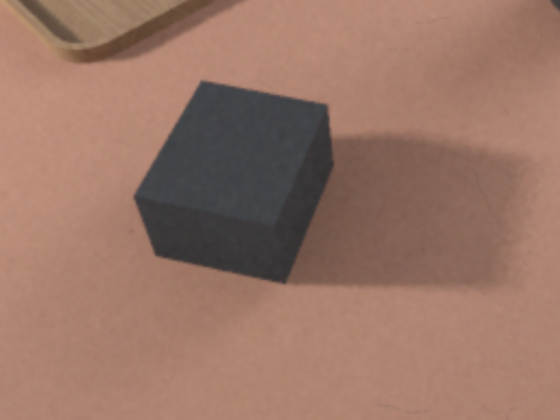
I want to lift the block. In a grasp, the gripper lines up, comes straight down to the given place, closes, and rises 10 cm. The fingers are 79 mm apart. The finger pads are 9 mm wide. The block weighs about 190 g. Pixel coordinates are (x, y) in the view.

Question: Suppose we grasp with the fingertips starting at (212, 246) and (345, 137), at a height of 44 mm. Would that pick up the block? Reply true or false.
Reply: false
